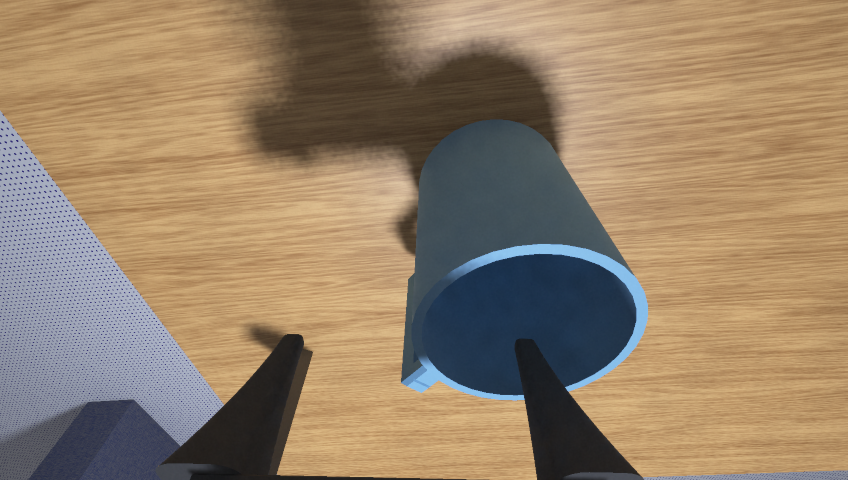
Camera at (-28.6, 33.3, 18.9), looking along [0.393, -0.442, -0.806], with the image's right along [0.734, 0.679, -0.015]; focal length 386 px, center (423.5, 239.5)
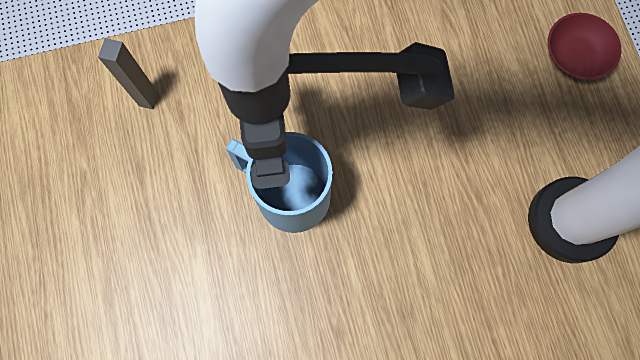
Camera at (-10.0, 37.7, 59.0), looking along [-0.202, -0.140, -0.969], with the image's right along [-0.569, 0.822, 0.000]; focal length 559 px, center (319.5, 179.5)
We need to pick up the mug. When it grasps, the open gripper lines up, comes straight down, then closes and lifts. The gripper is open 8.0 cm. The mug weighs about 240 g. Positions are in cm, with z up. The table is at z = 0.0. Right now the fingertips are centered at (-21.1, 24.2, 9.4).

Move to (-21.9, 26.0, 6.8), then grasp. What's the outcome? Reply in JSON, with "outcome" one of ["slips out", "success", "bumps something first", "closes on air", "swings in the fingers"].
{"outcome": "success"}
